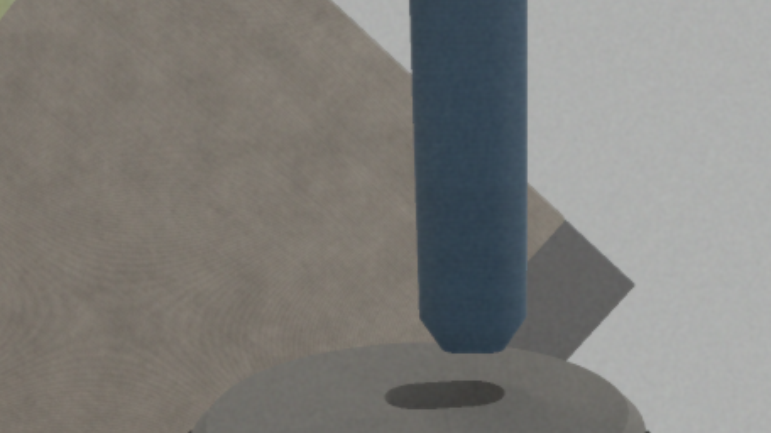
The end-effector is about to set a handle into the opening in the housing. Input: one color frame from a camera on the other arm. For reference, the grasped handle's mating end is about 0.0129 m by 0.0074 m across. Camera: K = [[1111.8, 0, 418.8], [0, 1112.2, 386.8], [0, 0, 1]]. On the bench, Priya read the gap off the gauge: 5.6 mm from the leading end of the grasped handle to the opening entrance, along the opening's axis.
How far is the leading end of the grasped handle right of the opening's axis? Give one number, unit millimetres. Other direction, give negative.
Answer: 4

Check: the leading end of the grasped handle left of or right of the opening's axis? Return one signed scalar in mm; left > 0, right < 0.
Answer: -4

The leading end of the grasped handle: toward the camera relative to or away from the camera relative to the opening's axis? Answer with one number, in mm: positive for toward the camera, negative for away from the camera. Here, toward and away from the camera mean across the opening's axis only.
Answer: -1

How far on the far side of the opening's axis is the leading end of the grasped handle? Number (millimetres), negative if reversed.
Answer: 1

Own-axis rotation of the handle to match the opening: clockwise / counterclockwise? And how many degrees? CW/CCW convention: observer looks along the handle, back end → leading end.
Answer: 12° counterclockwise

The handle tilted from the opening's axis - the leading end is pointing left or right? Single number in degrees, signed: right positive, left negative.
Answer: 0

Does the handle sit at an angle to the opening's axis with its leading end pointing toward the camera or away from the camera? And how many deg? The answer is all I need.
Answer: 0°
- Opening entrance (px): (444, 394)
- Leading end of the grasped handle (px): (473, 347)
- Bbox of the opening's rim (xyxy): [384, 380, 504, 409]
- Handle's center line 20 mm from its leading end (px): (470, 181)
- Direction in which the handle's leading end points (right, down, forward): [0.03, 0.94, 0.34]
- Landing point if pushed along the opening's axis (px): (473, 391)
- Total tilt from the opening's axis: 0°
